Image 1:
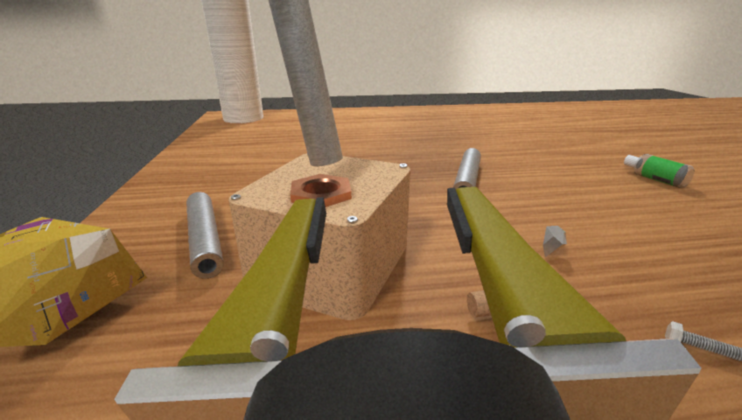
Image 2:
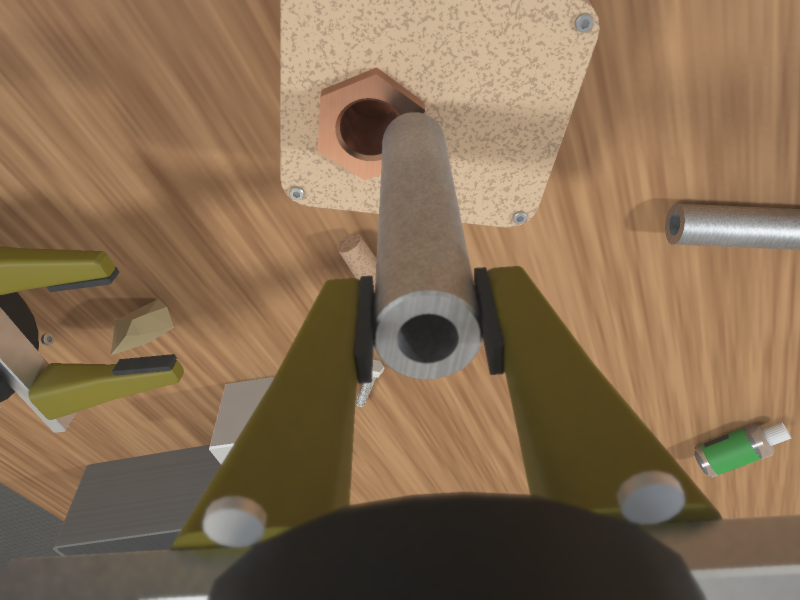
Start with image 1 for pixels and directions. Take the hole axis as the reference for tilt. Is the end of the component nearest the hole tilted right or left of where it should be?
right

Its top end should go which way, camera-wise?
Toward the camera.

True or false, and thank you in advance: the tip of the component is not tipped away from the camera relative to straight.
True

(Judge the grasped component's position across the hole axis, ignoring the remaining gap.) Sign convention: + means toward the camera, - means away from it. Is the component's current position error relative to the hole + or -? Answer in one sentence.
The error is -.

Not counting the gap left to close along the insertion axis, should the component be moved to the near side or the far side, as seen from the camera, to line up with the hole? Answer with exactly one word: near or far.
near

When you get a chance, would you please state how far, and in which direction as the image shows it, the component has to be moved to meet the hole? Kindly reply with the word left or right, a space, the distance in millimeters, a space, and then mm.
left 4 mm

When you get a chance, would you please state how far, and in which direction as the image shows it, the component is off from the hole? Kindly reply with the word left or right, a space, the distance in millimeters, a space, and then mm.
right 4 mm

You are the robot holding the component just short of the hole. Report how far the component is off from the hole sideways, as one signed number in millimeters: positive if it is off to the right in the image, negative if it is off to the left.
+4 mm
